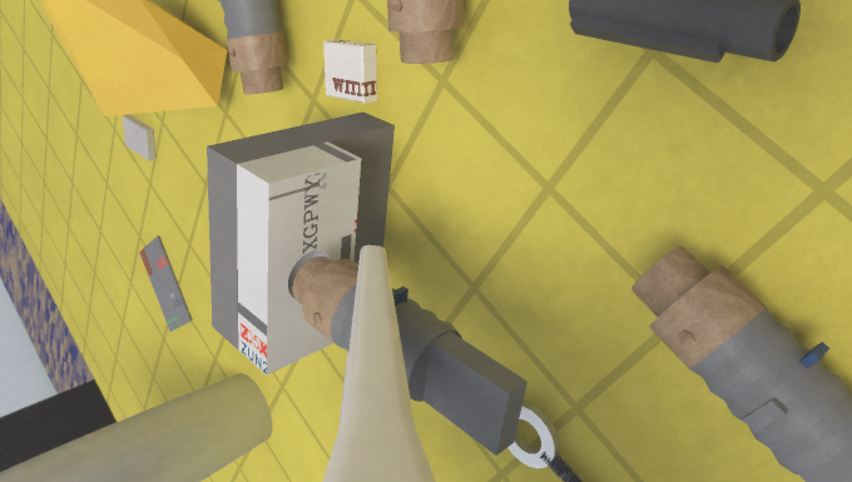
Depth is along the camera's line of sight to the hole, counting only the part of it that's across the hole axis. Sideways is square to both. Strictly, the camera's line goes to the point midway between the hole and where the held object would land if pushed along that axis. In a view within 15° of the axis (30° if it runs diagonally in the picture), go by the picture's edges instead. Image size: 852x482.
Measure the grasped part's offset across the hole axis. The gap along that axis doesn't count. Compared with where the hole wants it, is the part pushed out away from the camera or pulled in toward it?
Pulled in
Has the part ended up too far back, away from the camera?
No
